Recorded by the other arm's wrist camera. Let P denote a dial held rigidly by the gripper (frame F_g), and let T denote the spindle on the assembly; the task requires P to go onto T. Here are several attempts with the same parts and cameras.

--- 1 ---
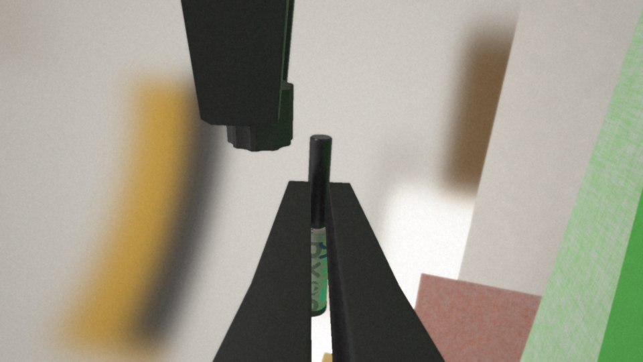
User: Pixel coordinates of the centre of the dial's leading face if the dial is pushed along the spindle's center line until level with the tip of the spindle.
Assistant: (260, 143)

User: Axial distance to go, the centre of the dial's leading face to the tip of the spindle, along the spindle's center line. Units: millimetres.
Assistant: 1.1 mm

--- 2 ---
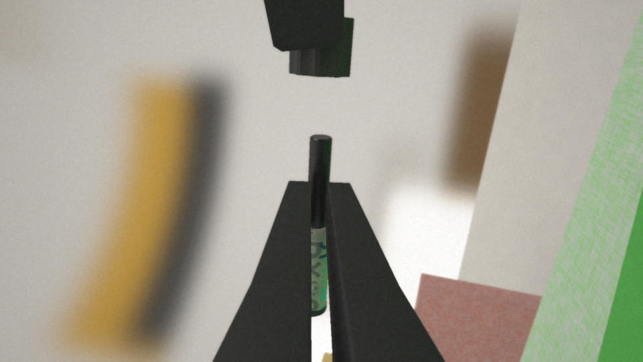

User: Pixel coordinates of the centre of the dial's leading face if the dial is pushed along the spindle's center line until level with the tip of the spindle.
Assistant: (316, 136)

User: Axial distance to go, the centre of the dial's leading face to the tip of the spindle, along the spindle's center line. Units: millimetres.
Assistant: 16.9 mm

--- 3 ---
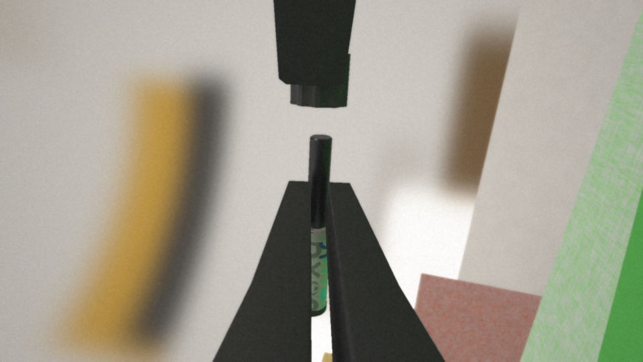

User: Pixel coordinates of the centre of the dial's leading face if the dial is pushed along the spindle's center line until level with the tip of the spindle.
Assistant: (317, 133)

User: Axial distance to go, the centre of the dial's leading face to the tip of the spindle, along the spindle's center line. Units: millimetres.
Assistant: 8.5 mm

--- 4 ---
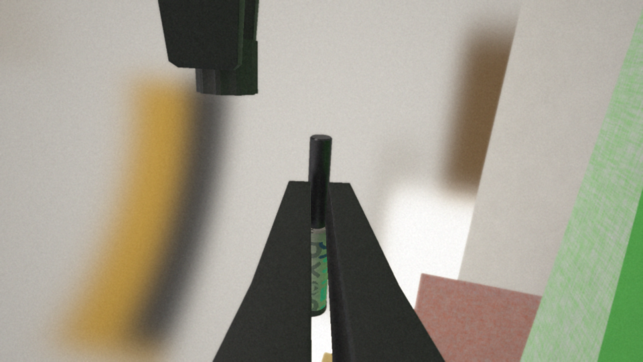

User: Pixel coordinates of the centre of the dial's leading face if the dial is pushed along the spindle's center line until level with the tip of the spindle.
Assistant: (229, 130)

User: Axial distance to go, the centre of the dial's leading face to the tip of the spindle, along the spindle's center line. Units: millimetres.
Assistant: 10.6 mm

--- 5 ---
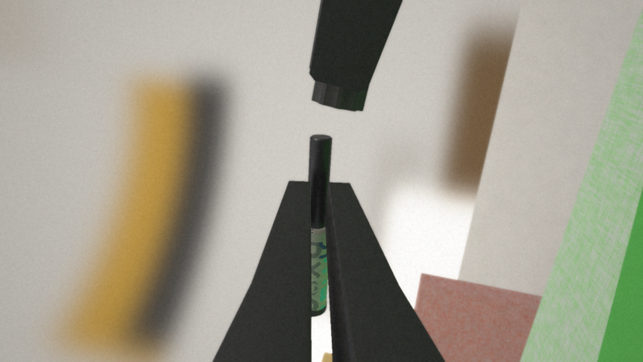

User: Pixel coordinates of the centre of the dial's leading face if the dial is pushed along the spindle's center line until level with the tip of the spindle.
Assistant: (335, 128)

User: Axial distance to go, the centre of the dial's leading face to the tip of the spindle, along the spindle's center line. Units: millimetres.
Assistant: 7.5 mm

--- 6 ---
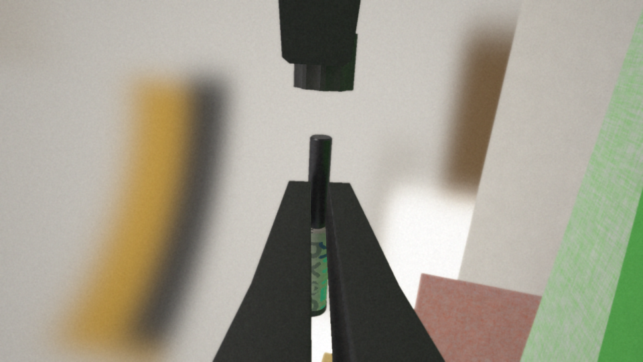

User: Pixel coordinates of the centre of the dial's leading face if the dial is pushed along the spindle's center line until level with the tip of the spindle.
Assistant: (321, 136)

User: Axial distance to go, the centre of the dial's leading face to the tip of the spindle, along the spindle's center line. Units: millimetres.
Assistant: 13.5 mm

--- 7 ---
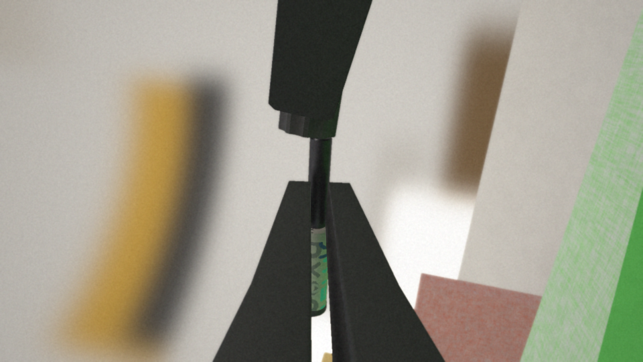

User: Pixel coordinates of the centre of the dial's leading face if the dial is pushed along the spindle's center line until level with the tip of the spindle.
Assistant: (307, 136)

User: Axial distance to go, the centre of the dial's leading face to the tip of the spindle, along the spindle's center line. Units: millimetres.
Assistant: 1.7 mm

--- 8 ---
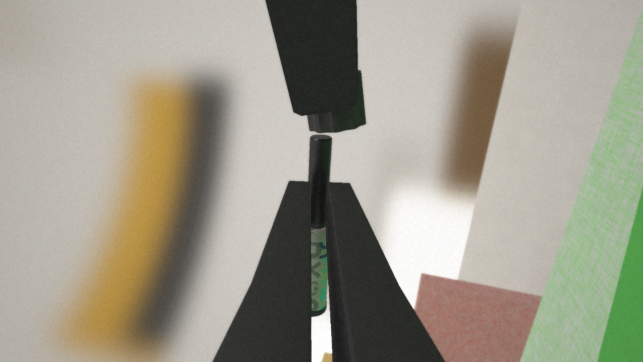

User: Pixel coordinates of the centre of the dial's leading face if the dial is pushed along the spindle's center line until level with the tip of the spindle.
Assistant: (336, 137)

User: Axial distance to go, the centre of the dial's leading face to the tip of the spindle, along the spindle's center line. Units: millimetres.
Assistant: 3.4 mm
